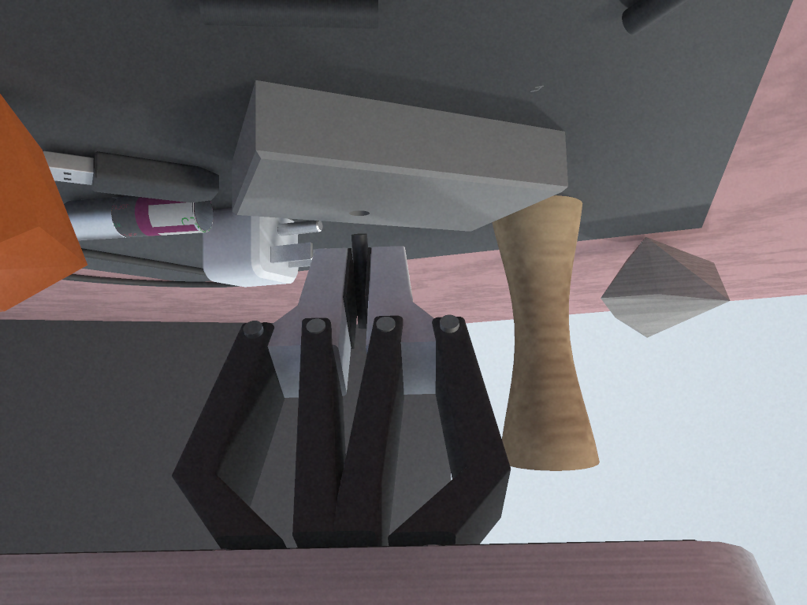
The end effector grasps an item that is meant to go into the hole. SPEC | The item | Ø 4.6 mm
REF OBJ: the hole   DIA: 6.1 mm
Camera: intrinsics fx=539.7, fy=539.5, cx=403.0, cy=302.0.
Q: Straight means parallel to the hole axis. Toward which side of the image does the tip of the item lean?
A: Left
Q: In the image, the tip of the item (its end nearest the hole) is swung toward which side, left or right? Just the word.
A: left
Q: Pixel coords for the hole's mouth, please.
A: (359, 213)
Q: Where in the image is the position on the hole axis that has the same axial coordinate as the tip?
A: (359, 236)
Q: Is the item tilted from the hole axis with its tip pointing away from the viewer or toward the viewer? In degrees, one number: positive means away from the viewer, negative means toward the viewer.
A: -18.1
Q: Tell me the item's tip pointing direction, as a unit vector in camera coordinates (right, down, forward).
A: [-0.05, -0.97, -0.22]
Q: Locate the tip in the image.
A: (359, 234)
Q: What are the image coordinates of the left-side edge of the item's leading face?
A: (351, 234)
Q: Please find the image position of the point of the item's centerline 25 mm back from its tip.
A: (365, 317)
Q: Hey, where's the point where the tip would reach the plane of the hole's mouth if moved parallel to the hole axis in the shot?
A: (358, 211)
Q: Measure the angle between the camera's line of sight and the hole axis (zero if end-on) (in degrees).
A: 75.2°
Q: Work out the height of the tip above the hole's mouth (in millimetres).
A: 6.9 mm
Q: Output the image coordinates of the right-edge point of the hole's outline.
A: (369, 213)
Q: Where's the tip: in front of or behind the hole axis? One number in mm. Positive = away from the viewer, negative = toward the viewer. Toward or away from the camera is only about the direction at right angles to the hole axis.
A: -2.3
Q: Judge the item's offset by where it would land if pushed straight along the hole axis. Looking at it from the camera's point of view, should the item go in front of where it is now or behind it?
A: behind
